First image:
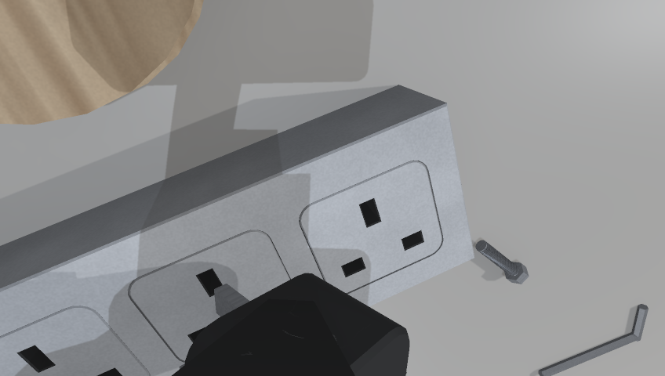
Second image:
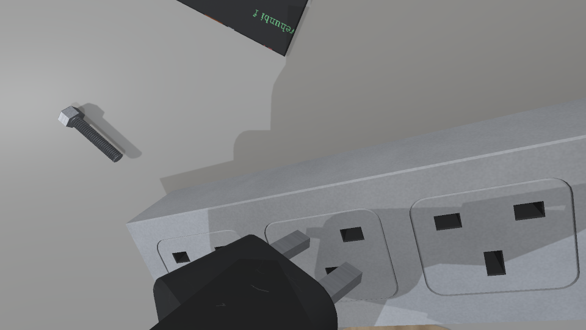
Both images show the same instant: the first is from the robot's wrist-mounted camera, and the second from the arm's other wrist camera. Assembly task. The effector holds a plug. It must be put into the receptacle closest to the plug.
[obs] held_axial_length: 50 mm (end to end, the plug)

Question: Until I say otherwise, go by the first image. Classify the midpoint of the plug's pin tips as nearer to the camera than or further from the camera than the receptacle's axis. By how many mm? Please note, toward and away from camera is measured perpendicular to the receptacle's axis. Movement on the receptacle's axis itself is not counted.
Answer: 0.0 mm
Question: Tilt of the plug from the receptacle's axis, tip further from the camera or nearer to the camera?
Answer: further
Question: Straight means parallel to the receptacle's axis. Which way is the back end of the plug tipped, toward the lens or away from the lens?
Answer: Toward the lens
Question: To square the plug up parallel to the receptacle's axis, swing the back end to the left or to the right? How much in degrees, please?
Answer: left, 31°
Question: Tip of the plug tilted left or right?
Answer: Left
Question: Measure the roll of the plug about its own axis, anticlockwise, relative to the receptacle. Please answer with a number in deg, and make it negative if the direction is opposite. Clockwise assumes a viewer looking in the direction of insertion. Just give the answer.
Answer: -22
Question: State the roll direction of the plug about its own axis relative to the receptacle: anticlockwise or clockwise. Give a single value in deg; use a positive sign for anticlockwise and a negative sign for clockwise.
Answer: -22
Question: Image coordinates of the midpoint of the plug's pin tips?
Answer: (222, 318)
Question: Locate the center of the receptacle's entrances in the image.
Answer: (221, 300)
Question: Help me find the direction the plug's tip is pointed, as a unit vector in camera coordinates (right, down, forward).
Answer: [-0.73, -0.27, 0.63]
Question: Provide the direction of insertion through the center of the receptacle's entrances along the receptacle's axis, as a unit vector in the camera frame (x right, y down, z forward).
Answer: [-0.26, -0.39, 0.88]
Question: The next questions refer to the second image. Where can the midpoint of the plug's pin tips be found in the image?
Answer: (325, 275)
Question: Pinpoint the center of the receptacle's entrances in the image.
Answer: (329, 260)
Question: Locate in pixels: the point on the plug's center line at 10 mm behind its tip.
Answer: (305, 289)
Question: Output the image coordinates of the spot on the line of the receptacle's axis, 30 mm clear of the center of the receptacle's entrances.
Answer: (312, 325)
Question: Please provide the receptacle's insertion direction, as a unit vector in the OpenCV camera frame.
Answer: [0.26, -0.35, 0.90]
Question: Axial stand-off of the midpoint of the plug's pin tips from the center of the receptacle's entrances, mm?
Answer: 8.2 mm
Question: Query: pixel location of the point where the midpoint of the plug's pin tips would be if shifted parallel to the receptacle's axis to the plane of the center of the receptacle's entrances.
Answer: (329, 260)
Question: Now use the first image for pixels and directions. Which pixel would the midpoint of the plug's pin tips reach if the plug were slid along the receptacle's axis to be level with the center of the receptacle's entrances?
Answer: (221, 300)
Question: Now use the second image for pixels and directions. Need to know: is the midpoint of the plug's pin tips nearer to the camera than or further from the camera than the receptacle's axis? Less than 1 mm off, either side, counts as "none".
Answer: none
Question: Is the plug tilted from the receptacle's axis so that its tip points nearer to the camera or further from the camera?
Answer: nearer
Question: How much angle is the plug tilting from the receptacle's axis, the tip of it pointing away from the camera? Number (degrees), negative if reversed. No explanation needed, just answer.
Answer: -7
